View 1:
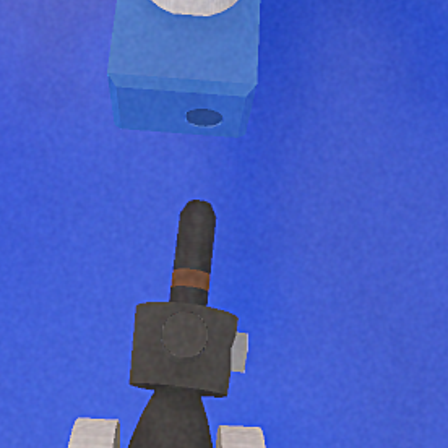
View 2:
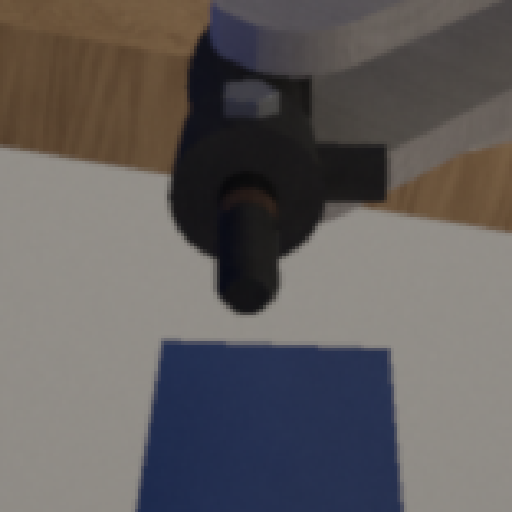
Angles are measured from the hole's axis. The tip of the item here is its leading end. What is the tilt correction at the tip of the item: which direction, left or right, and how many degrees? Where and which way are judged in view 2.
Left, 2°
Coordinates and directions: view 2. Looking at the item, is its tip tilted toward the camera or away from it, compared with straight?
toward
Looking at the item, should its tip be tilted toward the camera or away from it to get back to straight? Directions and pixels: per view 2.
away
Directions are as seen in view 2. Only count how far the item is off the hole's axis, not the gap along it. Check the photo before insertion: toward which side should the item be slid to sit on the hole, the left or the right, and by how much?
The right, 1 mm
